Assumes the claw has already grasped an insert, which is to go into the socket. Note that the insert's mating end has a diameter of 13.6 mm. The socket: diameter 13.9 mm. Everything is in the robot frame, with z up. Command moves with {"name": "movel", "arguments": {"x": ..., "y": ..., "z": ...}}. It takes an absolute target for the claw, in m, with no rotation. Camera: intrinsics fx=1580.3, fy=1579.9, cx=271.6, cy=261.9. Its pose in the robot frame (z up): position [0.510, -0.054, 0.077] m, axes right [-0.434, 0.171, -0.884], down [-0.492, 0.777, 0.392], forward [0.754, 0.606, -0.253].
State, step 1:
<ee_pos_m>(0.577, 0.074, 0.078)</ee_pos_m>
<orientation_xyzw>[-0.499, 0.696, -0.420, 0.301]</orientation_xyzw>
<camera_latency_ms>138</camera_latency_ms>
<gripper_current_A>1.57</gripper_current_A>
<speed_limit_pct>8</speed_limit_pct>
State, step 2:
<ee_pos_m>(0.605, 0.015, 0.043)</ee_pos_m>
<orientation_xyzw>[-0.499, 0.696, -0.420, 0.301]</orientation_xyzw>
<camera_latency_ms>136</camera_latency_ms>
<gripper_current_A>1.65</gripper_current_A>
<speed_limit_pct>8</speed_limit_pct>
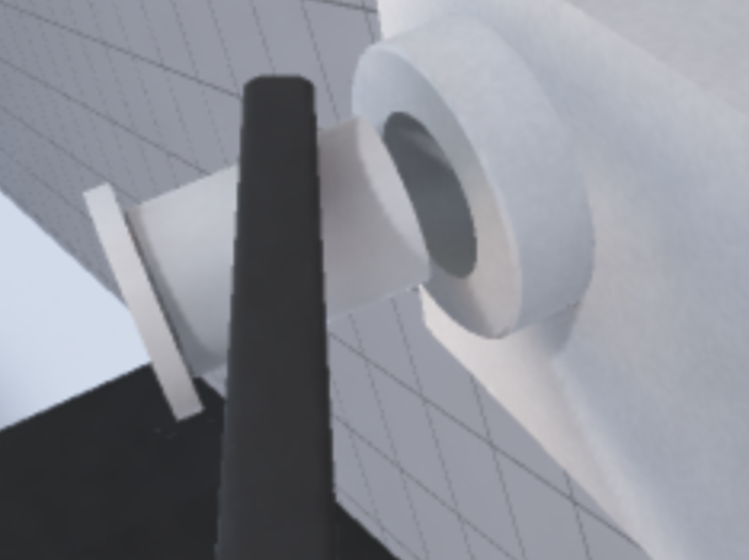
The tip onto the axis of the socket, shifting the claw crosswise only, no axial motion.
{"name": "movel", "arguments": {"x": 0.606, "y": 0.017, "z": 0.043}}
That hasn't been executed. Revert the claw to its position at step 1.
{"name": "movel", "arguments": {"x": 0.577, "y": 0.074, "z": 0.078}}
